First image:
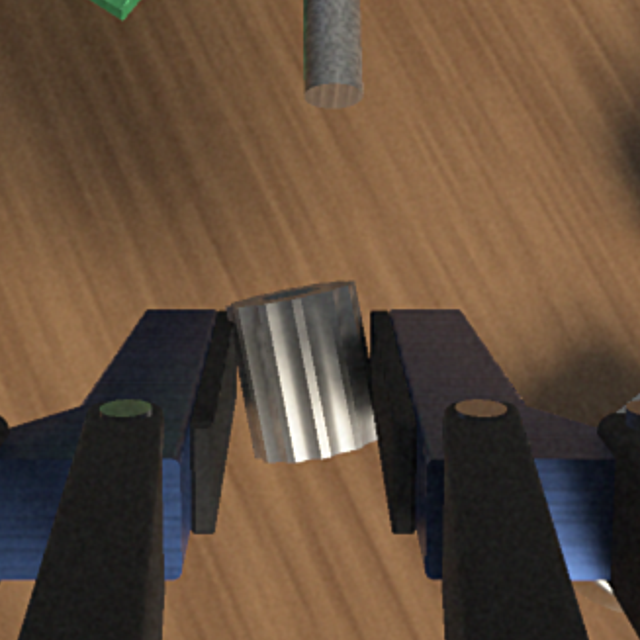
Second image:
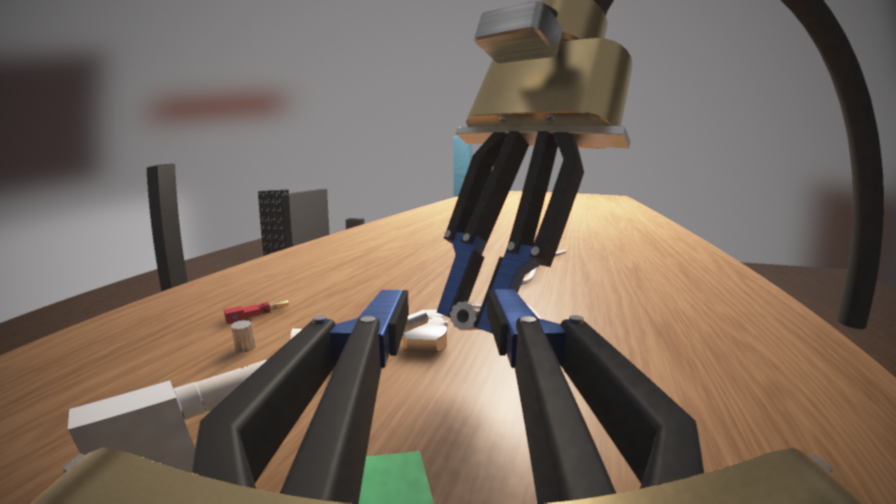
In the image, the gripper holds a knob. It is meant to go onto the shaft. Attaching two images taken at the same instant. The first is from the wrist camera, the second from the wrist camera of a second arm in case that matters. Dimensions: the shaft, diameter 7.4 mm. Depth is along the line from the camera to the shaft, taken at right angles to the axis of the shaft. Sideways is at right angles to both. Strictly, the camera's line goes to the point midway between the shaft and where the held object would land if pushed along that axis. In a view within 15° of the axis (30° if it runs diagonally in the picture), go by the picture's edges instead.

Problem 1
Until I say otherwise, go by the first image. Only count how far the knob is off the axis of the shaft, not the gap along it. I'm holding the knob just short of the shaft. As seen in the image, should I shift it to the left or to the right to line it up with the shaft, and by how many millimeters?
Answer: To the right, 5.6 mm

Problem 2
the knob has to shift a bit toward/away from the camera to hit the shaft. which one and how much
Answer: toward, 5.2 mm

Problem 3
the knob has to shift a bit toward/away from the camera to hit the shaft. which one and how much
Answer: toward, 5.2 mm

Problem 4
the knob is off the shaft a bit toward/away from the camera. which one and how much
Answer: away, 5.2 mm

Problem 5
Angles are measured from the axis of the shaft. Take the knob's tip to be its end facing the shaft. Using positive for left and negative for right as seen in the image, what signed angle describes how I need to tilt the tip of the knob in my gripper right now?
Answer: -10.3°

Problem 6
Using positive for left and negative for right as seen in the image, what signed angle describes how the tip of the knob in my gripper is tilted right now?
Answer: 10.3°

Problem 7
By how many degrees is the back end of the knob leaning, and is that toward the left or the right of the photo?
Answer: 10.3°, toward the right.

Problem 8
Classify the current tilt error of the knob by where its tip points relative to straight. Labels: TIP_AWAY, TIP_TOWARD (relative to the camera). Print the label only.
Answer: TIP_TOWARD

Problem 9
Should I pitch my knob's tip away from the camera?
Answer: Yes.
